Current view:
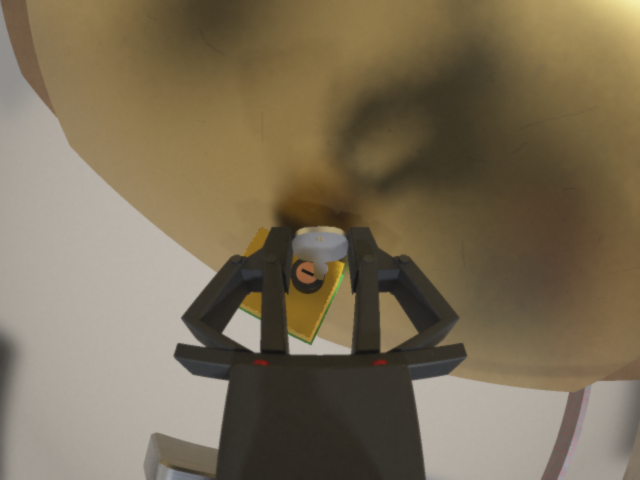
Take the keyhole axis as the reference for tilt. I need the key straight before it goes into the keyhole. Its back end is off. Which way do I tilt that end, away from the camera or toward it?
Toward the camera.

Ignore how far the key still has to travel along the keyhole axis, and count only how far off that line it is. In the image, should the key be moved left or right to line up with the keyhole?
Left

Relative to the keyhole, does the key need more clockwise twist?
Yes.

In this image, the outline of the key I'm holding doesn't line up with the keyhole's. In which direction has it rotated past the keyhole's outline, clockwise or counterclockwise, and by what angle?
Counterclockwise, 25°.

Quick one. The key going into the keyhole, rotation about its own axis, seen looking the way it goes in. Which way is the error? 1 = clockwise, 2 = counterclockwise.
2

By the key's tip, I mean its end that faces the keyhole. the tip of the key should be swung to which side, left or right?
left

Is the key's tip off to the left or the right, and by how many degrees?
The right, 3°

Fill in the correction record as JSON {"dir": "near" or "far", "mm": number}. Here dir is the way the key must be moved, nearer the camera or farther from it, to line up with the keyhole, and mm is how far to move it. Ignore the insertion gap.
{"dir": "far", "mm": 4.5}

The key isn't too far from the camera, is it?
No, it isn't.
